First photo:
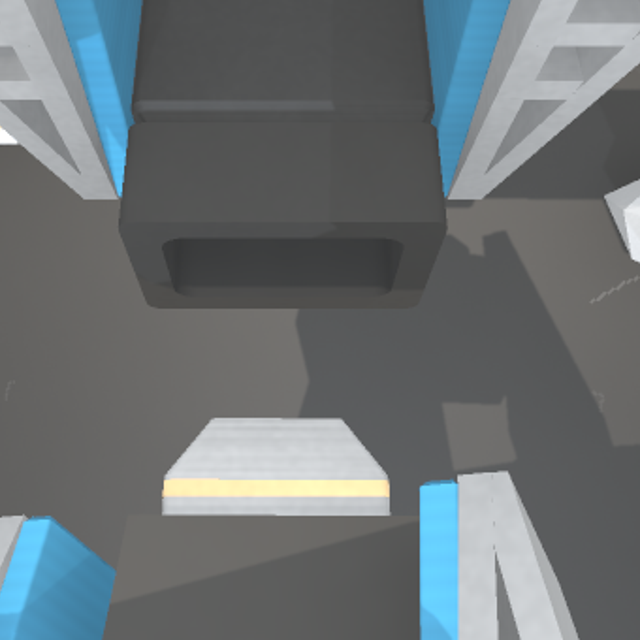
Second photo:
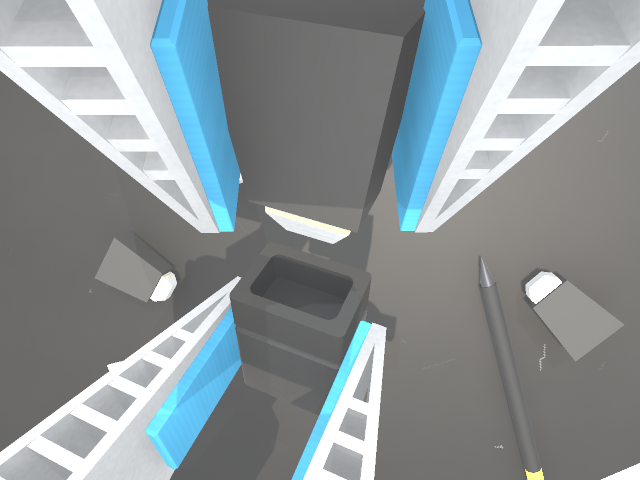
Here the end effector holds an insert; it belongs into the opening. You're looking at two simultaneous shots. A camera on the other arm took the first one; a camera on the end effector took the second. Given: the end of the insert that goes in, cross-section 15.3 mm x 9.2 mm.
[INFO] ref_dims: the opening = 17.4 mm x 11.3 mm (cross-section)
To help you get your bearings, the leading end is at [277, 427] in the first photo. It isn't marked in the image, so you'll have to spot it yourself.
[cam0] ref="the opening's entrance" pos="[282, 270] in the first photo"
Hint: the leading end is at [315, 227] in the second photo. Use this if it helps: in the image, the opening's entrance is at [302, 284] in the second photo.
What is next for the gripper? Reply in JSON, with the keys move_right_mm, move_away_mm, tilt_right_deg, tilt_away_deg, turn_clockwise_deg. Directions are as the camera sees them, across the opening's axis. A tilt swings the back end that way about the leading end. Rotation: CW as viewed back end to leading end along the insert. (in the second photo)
{"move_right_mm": -2.4, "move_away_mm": -4.3, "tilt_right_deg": 0, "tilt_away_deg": 0, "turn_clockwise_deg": 0}

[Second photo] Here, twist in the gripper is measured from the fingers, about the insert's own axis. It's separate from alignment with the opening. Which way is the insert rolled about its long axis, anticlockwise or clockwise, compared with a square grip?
clockwise
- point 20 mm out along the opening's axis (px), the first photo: [282, 557]
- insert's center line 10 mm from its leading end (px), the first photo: [276, 574]
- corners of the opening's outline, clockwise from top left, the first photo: [158, 238], [406, 238], [389, 297], [176, 297]
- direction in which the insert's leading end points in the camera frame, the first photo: [0.00, -0.87, 0.50]
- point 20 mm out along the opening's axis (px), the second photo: [301, 200]
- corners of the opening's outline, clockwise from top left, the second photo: [274, 252], [356, 278], [334, 322], [246, 291]
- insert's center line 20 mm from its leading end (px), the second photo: [316, 126]
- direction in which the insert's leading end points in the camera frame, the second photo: [-0.02, 0.75, 0.67]
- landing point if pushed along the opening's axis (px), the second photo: [314, 268]
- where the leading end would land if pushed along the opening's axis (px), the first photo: [277, 294]
